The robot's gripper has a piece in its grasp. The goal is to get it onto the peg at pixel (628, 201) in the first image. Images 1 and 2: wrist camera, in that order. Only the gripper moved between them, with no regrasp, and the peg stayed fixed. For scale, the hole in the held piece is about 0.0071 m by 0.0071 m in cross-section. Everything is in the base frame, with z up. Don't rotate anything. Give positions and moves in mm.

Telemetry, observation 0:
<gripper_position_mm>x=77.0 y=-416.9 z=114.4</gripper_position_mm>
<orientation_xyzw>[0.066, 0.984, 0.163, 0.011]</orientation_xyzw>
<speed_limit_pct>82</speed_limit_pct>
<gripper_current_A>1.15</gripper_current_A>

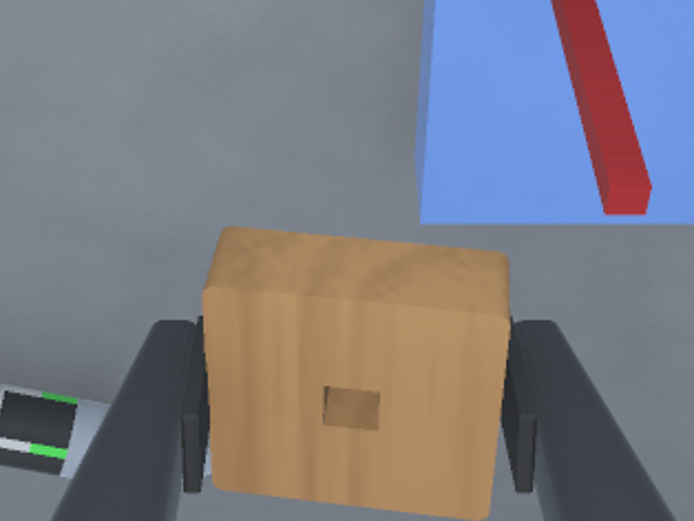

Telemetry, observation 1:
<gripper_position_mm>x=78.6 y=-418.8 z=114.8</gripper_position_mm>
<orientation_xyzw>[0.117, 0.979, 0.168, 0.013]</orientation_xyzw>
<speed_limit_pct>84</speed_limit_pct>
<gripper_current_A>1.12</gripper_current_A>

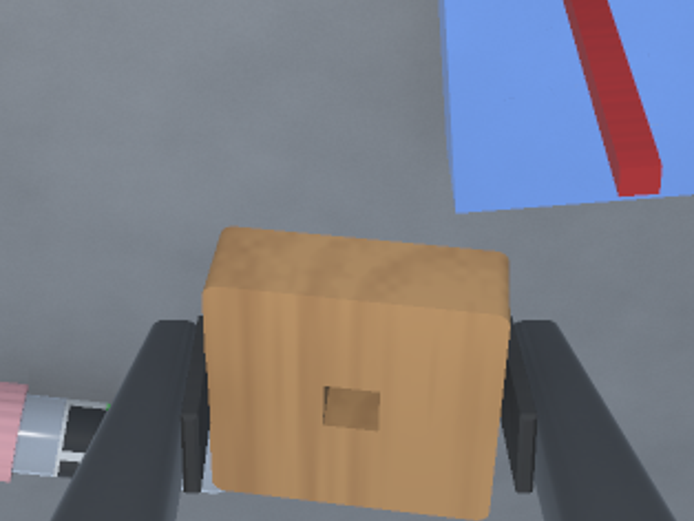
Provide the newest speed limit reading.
84%

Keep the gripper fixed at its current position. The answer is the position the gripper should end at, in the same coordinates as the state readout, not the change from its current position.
x=78.6 y=-418.8 z=114.8
